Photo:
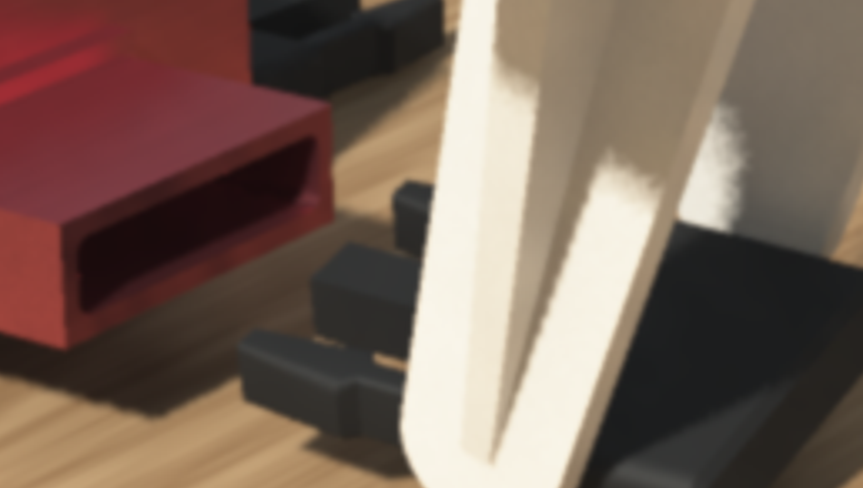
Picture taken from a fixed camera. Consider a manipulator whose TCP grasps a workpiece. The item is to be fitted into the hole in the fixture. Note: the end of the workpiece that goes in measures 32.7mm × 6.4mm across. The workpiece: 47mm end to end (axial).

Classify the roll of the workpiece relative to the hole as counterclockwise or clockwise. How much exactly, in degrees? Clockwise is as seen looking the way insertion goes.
counterclockwise, 12°

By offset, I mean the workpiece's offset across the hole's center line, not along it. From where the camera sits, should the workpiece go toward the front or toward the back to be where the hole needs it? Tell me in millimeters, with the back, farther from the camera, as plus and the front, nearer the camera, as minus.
-5 mm

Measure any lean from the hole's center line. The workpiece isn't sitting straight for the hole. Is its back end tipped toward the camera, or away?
Away

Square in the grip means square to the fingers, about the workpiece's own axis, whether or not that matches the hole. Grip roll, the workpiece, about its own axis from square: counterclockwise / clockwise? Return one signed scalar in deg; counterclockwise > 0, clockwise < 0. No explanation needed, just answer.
0
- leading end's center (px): (327, 288)
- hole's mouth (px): (202, 222)
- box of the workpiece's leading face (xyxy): [236, 176, 413, 404]
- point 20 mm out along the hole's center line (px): (378, 267)
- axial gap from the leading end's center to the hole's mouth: 12 mm
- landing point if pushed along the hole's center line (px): (224, 261)
